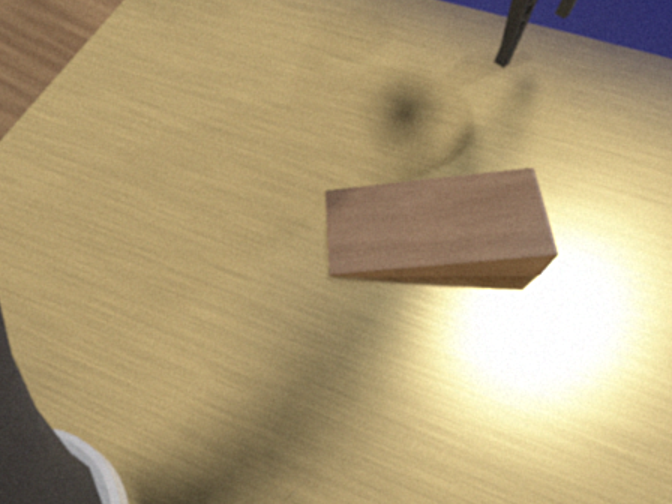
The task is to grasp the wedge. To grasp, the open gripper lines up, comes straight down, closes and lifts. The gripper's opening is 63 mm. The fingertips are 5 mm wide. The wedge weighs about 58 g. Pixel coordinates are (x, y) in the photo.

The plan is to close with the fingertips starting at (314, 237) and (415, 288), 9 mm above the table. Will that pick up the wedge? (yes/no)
no
